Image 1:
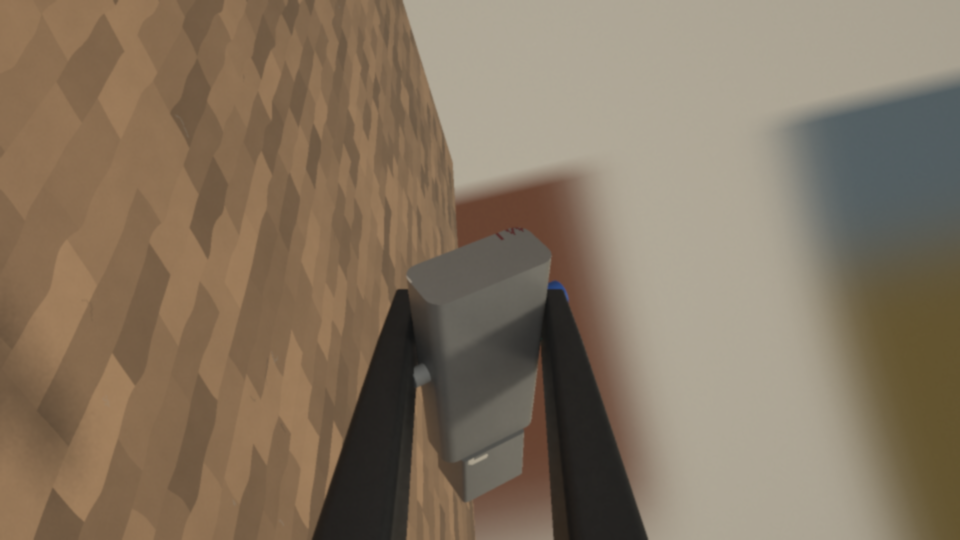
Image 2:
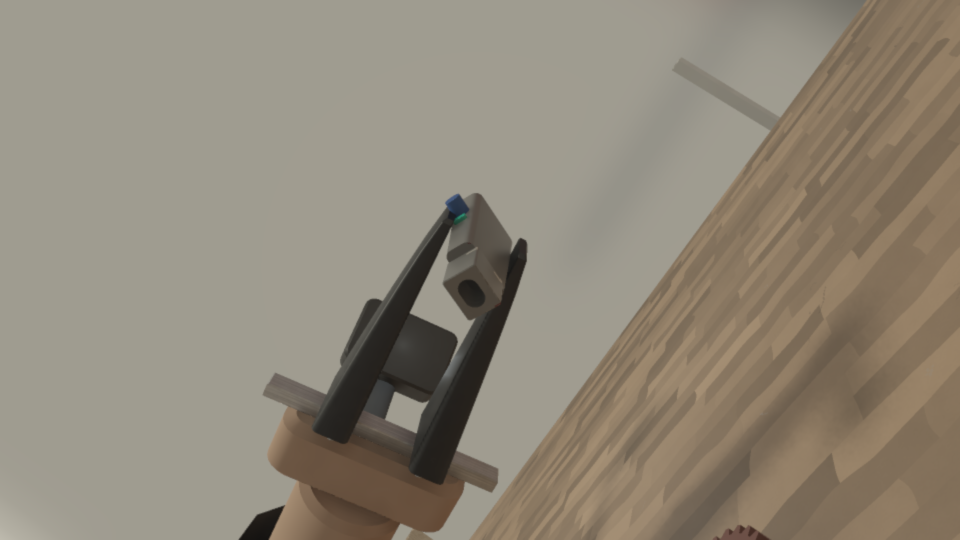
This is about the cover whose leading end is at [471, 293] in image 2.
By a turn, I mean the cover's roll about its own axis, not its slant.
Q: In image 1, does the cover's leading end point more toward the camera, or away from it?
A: away

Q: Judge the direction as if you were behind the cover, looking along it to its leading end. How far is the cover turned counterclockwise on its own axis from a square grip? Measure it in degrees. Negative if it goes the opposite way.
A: +32

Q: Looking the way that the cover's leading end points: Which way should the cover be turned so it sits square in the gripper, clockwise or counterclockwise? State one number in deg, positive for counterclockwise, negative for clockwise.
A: -32
